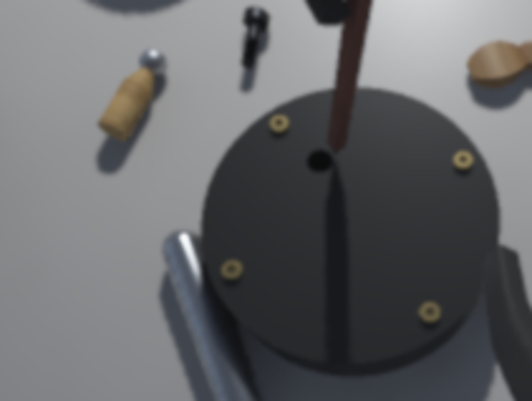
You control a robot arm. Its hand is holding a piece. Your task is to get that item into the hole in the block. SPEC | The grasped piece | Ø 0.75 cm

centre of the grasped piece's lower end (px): (335, 154)
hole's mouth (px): (319, 161)
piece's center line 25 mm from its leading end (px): (340, 121)
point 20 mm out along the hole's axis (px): (312, 133)
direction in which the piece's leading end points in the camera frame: [-0.18, 0.29, 0.94]
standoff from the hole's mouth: 1.1 mm
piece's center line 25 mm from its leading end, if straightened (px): (327, 118)
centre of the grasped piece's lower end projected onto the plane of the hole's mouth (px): (335, 156)
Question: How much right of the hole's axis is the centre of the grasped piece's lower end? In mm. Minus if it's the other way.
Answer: 5.9
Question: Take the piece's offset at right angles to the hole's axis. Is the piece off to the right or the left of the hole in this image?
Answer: The right
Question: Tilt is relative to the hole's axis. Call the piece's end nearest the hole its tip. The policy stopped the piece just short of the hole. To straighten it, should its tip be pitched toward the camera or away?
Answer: Its tip should be pitched toward the camera.
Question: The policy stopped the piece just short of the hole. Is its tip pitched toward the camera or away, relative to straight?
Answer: Its tip is pitched away from the camera.
